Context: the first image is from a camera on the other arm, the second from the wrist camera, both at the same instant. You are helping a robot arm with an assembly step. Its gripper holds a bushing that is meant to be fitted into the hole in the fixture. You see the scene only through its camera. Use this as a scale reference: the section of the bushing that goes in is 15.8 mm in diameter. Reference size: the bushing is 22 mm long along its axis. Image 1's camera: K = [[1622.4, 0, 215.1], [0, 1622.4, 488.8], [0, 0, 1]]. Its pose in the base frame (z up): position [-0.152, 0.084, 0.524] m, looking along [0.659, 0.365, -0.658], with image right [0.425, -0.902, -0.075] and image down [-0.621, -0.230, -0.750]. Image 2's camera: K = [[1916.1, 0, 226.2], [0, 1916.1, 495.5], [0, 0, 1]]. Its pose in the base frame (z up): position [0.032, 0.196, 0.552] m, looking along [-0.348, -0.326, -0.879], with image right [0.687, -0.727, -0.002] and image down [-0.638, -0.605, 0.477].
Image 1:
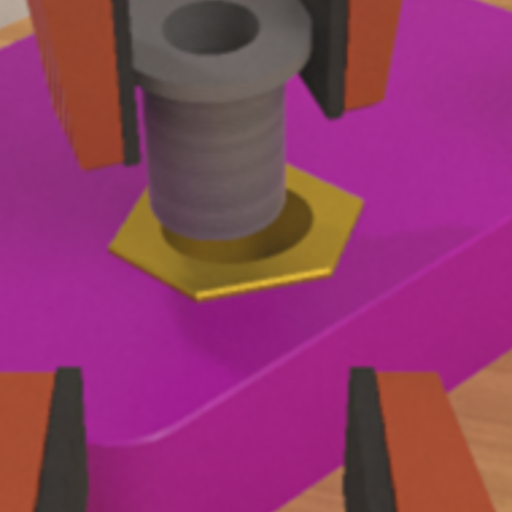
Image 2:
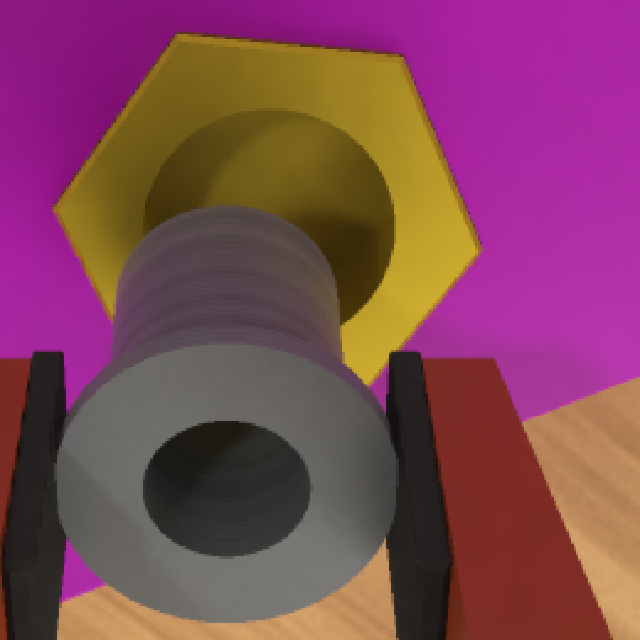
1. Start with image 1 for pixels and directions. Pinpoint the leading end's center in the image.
(217, 196)
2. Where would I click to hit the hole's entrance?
(236, 221)
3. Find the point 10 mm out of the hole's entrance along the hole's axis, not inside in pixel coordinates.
(231, 147)
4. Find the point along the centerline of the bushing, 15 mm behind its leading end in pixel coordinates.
(213, 86)
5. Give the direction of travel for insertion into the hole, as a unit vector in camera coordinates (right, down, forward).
[0.08, 0.75, 0.66]
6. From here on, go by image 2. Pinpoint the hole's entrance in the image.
(269, 232)
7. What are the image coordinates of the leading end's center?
(226, 304)
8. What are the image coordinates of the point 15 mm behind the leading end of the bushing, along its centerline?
(226, 422)
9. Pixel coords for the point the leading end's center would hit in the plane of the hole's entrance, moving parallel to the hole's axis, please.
(226, 273)
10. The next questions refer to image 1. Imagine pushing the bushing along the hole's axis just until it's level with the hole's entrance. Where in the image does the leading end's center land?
(220, 240)
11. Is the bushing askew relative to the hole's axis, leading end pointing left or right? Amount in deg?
2° left
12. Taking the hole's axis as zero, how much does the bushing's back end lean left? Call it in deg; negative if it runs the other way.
-2
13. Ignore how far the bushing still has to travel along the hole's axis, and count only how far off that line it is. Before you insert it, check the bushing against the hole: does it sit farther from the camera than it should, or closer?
Closer
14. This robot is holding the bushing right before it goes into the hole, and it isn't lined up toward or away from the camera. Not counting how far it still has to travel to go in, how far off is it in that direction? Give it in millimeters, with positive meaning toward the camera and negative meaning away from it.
+3.9 mm
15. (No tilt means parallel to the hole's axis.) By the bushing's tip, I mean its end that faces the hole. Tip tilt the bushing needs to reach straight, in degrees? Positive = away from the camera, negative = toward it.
-7°
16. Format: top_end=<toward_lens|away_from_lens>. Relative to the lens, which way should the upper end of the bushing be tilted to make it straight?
top_end=away_from_lens
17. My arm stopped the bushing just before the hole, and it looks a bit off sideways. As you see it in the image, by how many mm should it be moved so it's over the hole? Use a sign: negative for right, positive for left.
-2.1 mm
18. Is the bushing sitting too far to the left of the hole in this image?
Yes
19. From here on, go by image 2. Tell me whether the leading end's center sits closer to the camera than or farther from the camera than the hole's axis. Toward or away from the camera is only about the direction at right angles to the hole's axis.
Farther
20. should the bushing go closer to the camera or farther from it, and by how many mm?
closer to the camera, 3.1 mm
